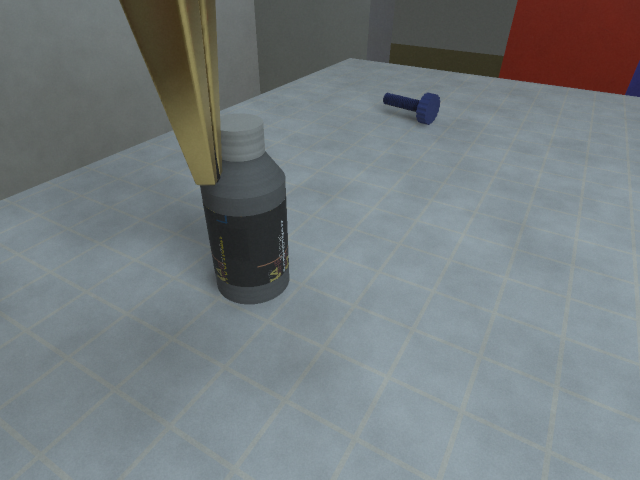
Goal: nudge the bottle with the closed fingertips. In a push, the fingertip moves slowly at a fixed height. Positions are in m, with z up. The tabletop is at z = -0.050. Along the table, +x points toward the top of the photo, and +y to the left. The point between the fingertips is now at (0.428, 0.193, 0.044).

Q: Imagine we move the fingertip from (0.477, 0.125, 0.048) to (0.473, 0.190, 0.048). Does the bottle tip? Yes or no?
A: Yes
